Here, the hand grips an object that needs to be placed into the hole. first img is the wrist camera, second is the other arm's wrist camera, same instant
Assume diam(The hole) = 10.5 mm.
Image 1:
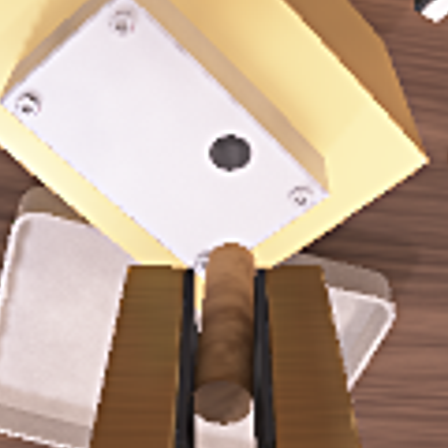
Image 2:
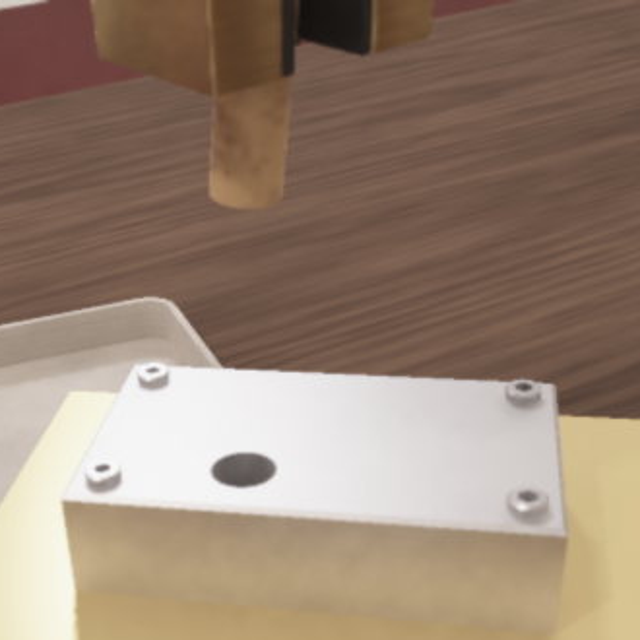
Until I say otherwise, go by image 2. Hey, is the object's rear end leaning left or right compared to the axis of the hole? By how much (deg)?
Right, 6°
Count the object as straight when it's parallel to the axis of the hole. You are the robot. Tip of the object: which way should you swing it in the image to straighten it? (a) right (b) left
a
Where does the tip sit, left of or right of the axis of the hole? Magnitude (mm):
Right, 2 mm
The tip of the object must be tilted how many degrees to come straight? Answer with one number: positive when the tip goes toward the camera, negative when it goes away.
+4°
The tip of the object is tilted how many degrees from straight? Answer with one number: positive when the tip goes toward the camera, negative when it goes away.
-4°
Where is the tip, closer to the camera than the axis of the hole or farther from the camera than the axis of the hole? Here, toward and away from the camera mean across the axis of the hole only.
Closer
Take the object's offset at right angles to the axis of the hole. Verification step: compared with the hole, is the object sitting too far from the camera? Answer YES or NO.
NO
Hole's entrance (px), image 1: (230, 153)
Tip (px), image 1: (231, 263)
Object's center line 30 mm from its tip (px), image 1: (224, 362)
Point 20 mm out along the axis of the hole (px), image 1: (230, 201)
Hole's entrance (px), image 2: (243, 469)
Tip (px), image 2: (245, 193)
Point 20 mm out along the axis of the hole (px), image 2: (237, 354)
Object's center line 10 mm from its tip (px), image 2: (250, 119)
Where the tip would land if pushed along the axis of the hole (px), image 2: (257, 478)
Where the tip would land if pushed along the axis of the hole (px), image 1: (230, 141)
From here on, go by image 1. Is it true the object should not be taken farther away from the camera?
No
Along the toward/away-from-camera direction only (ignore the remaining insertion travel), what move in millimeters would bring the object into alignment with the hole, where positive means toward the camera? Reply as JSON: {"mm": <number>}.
{"mm": -3}
